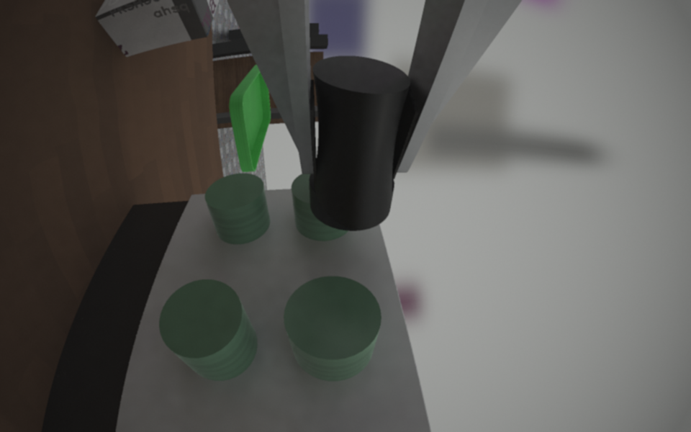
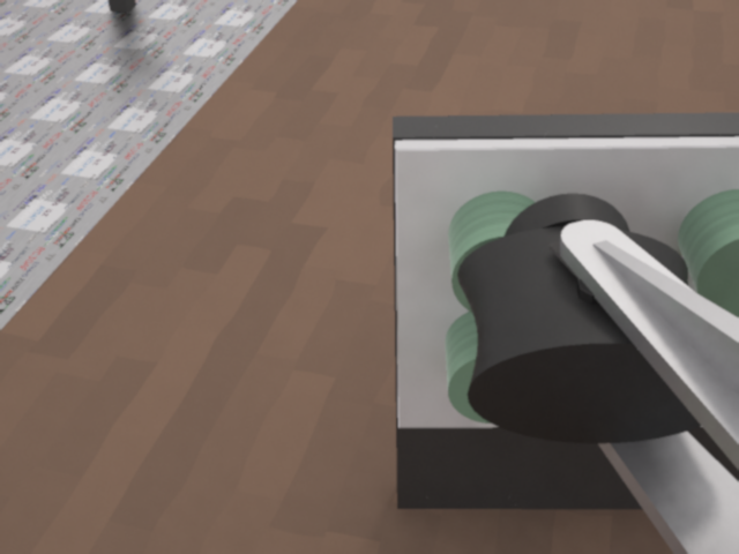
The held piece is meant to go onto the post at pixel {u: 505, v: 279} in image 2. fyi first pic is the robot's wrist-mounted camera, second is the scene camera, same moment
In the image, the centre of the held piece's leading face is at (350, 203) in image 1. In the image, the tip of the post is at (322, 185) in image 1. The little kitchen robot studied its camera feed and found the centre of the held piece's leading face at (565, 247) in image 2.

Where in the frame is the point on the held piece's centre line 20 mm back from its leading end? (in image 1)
(353, 154)
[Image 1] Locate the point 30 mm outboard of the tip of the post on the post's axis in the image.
(321, 112)
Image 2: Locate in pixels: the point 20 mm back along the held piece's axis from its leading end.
(579, 302)
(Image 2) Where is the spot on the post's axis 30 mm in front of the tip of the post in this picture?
(518, 369)
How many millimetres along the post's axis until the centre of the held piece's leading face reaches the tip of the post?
0.4 mm
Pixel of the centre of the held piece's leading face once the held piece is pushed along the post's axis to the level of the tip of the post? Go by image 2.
(565, 246)
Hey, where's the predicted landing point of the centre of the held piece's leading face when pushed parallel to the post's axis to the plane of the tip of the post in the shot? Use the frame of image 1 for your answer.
(350, 204)
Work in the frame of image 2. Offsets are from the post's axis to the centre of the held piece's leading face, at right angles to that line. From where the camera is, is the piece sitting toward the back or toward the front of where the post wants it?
front
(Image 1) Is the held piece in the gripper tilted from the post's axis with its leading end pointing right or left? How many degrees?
1 degree left
